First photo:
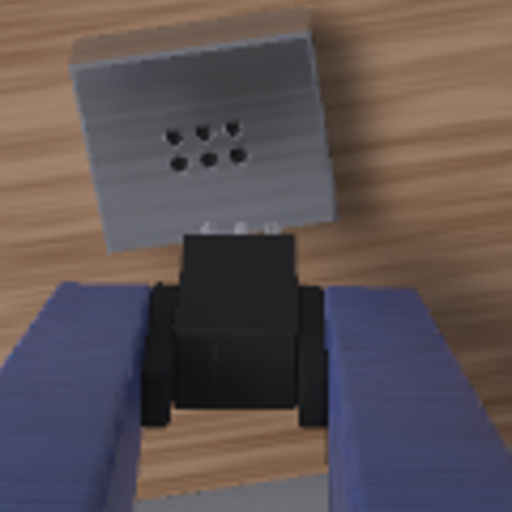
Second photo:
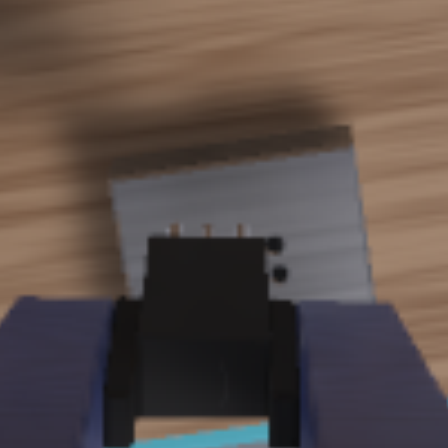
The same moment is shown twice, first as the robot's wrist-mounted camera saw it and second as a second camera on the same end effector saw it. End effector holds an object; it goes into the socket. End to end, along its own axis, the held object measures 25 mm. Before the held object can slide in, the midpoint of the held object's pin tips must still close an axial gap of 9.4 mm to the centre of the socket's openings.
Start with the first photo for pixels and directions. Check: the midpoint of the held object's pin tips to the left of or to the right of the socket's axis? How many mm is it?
Right, 3 mm
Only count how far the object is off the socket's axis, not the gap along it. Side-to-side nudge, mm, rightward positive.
-3 mm
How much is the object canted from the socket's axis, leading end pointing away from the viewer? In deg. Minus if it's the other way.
+4
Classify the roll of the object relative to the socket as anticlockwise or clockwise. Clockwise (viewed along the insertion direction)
Clockwise
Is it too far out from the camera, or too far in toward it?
Too far out from the camera, 4 mm.
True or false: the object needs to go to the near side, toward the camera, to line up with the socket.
True
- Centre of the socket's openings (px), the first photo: [206, 147]
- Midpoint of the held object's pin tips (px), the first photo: [241, 242]
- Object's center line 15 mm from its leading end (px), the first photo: [238, 315]
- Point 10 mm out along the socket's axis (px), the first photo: [204, 195]
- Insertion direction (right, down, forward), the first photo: [-0.07, -0.42, 0.91]
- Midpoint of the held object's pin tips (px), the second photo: [208, 244]
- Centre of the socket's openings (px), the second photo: [246, 264]
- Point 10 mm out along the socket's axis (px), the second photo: [245, 302]
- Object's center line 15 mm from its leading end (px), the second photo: [205, 321]
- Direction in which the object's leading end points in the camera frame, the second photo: [-0.06, -0.35, 0.94]
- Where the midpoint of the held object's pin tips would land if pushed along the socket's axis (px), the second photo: [211, 212]
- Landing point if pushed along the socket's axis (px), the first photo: [241, 195]
